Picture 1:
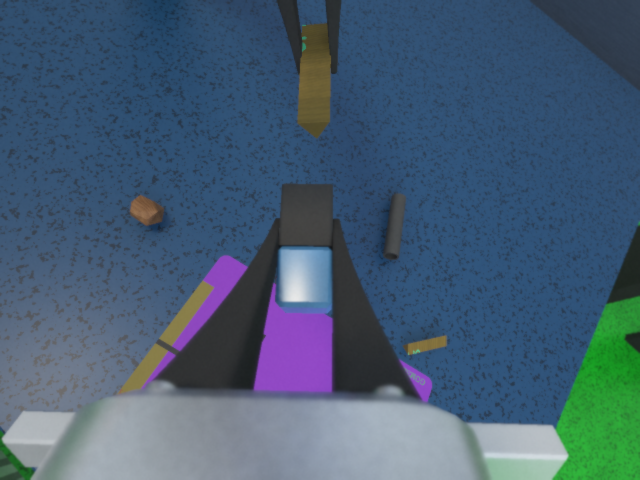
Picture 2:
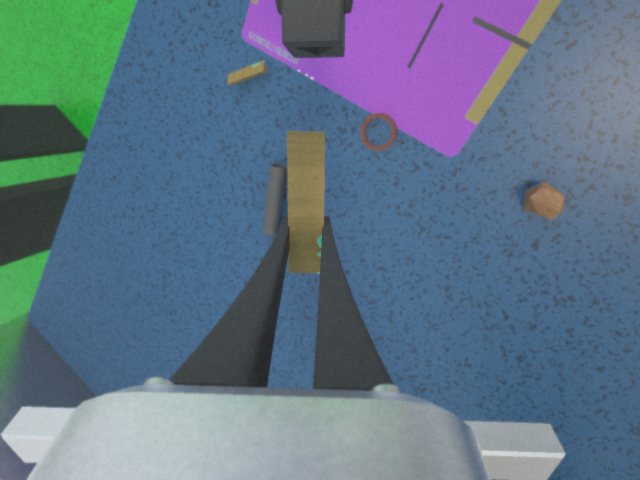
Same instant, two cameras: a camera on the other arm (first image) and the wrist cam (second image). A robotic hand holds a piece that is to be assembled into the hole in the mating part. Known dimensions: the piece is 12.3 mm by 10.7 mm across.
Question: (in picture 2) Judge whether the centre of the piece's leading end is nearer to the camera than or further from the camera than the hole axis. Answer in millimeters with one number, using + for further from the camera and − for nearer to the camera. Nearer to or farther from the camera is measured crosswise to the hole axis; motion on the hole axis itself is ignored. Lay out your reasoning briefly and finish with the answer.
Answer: Picture 2: tip at (306, 131), hole at (315, 50)
Picture 1: tip at (314, 128), hole at (308, 196)
Let g be the gap along the axis, d the offset away from picture 2's camera, and s the offset to the right in picture 2
s ≈ -2.6 mm
In picture 2 it looks 23.9 mm out along the axis: 0.97 g + 0.24 d = 23.9
In picture 1 it looks 26.0 mm out along the axis: 0.91 g - 0.41 d - 0.09 s = 26.0
Solving: g = 25.9 mm, d = -5.3 mm
Final answer: -5.3
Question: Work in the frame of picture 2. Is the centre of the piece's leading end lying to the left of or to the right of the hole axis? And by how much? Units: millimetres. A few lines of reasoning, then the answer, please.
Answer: Tip at (306, 131), hole at (315, 50)
Gap along the axis ≈ 25.9 mm
Pushed straight in, it lands at (307, 45)
Its miss has a component of 8.2 px to the left
Scale that way ≈ 3.12 px/mm
Offset = 8.2 / 3.12 = 2.6 mm
Final answer: left, 2.6 mm
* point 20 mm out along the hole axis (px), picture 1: (310, 149)
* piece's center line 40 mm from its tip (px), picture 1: (317, 46)
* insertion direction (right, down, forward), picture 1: [-0.02, 0.95, -0.31]
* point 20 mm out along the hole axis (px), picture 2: (314, 114)
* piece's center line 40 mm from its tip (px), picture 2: (306, 247)
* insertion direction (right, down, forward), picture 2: [0.01, -0.97, -0.25]
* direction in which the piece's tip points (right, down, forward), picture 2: [0.01, -0.97, -0.25]
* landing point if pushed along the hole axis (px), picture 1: (312, 189)
